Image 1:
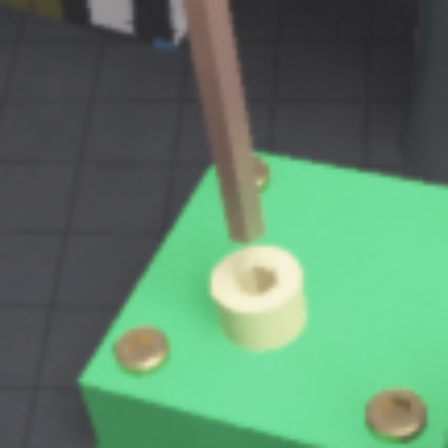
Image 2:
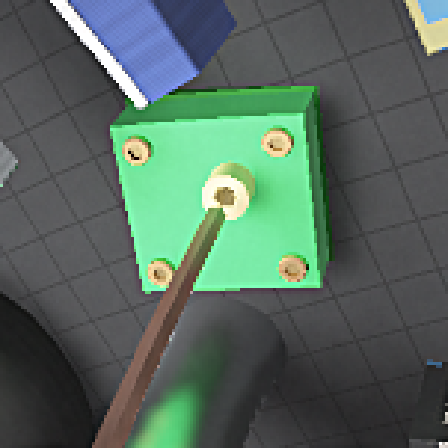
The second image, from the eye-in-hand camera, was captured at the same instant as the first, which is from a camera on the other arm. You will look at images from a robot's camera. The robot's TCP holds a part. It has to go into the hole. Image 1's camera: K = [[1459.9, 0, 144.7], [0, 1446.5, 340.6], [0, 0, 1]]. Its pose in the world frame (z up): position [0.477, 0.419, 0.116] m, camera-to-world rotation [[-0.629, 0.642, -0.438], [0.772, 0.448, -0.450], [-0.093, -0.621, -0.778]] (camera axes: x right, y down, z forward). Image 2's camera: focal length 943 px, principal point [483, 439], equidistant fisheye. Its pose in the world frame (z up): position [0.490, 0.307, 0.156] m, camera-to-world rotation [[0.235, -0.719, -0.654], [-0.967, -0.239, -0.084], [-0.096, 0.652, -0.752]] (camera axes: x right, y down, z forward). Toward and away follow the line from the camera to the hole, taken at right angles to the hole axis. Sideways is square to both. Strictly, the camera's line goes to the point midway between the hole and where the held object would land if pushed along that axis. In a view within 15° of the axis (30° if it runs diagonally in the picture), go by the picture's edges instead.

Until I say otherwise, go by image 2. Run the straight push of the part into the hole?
Yes. It's lined up and straight, so push it straight in.

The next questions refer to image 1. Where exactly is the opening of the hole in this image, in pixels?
[255, 278]

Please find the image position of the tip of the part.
[246, 231]

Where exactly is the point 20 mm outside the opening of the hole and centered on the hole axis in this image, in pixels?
[230, 142]

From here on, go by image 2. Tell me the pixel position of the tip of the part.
[216, 215]

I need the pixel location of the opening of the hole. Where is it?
[225, 197]

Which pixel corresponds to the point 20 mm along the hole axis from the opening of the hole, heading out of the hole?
[200, 247]

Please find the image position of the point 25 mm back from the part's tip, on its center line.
[182, 283]

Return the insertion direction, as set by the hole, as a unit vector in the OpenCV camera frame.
[0.00, -0.66, 0.76]

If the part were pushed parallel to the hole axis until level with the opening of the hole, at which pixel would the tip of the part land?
[225, 197]

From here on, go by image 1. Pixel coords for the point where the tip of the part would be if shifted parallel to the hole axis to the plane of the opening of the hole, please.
[255, 278]
